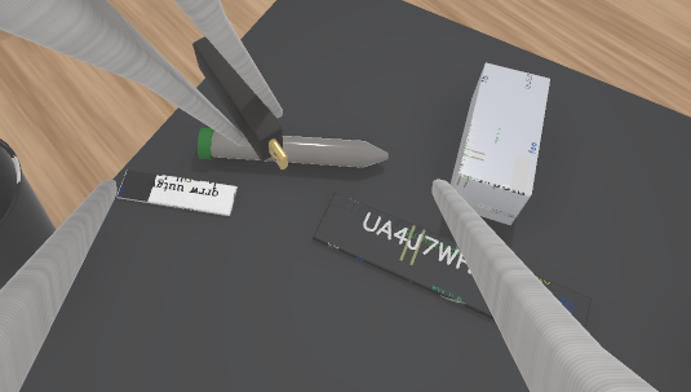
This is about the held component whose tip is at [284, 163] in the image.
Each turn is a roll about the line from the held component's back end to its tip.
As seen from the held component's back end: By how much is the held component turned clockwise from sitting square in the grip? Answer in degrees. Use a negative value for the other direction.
-17

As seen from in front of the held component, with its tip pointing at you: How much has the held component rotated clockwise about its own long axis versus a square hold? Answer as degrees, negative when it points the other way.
17

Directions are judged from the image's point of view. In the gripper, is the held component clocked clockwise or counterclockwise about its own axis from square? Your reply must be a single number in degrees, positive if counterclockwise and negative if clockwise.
-17
